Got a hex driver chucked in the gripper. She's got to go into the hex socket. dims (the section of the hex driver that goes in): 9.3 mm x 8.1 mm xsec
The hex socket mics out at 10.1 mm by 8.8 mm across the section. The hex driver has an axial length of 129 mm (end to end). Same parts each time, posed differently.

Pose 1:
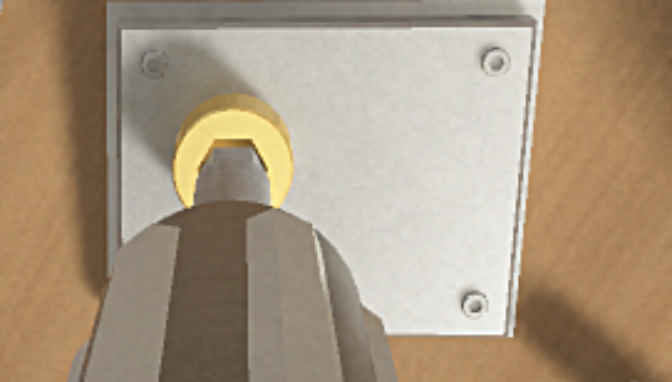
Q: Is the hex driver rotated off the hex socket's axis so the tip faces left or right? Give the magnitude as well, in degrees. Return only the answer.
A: 0°
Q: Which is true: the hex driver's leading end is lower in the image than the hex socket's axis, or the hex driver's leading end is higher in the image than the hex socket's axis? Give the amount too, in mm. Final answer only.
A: Higher, 4.1 mm
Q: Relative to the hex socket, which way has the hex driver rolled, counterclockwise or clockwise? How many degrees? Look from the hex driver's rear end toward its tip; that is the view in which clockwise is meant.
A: 0°
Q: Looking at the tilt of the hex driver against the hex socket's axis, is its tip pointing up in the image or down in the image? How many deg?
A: 0°
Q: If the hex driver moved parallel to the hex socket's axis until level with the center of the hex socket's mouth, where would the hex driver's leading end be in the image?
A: [233, 140]

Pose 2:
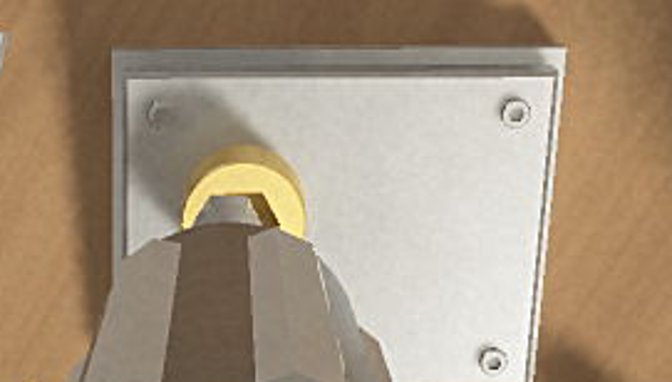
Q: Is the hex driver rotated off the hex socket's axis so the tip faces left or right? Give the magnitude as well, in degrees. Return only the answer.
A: 0°
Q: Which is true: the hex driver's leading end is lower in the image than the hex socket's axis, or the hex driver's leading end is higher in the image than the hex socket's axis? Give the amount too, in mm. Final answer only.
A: Higher, 2.9 mm
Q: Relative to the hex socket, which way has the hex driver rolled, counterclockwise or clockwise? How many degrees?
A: Clockwise, 2°
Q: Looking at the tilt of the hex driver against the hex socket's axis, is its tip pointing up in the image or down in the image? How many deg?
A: Down, 3°
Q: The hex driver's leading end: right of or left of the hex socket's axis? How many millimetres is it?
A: Left, 2.2 mm
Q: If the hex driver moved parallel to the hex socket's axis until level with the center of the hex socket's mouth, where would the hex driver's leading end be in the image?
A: [227, 202]
